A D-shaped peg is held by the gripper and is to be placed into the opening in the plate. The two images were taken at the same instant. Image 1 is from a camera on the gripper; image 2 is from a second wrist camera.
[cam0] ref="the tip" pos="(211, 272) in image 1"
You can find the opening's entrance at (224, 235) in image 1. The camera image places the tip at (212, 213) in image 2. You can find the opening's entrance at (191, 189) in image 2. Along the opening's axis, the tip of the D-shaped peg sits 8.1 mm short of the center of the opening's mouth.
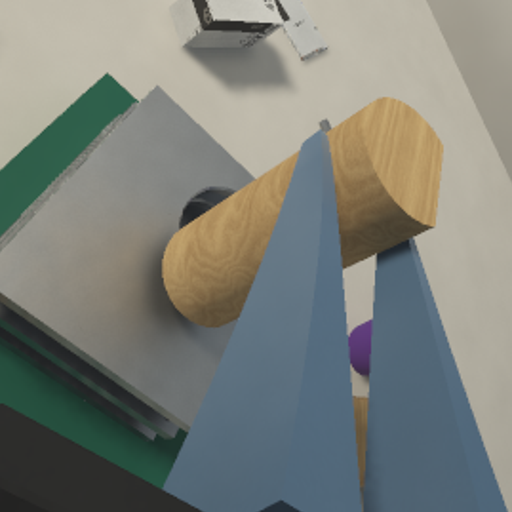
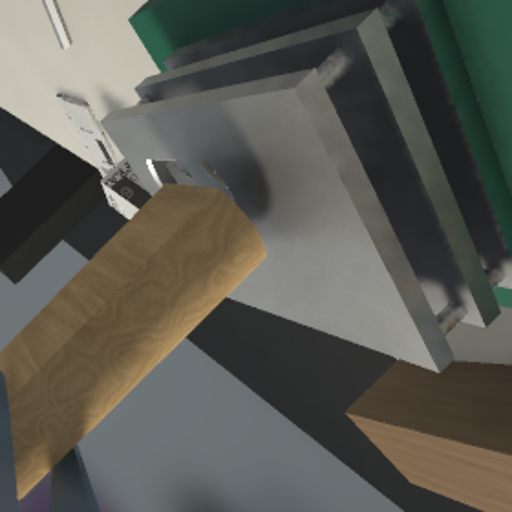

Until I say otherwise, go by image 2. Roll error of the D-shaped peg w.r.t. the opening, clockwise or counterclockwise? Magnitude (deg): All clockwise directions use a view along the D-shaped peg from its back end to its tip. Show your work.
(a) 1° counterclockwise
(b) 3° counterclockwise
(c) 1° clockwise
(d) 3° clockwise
Across its tip, its midline runs from (180, 174) to (241, 250)
Matched to the opening, that would run from (182, 174) to (239, 250)
So it's rolled about 3° counterclockwise
Final answer: b
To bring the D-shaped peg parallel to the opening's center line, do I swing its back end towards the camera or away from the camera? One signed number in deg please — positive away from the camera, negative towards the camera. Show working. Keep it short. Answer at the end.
If it were straight, the D-shaped peg would be seen about 68° from end-on
It's seen about 73° from end-on
Its back end leans 73 - 68 = 5° away from the camera, so its tip points towards the camera
Final answer: -5
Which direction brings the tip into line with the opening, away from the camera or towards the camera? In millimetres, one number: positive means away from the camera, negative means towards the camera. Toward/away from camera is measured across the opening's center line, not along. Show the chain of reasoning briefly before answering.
Image 2: tip at (212, 213), opening at (191, 189)
Image 1: tip at (211, 272), opening at (224, 235)
Let g be the gap along the axis, d the offset away from image 2's camera, and s the offset downward in image 2
s ≈ 9.4 mm
In image 2 it looks 0.5 mm out along the axis: 0.93 g + 0.38 d - 0.01 s = 0.5
In image 1 it looks 10.2 mm across the axis (down is positive): -0.84 d - 0.54 s = 10.2
Solving: g = 8.1 mm, d = -18.2 mm
Final answer: 18.2
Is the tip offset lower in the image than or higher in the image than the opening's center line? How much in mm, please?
lower, 9.4 mm
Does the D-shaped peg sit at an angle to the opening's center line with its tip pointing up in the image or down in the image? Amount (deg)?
up, 1°
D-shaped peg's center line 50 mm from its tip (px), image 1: (301, 222)
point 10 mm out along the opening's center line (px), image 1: (240, 228)
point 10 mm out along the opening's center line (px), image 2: (169, 211)
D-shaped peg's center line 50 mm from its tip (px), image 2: (87, 339)
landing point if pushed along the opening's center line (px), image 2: (232, 194)
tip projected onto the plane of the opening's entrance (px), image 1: (198, 277)
